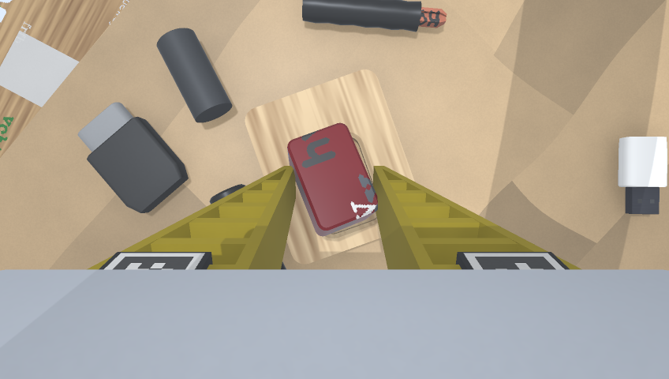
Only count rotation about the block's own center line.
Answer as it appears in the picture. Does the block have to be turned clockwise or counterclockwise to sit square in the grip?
Clockwise
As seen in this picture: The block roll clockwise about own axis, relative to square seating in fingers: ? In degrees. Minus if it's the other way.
-22
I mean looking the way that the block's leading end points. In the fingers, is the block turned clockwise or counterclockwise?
Counterclockwise
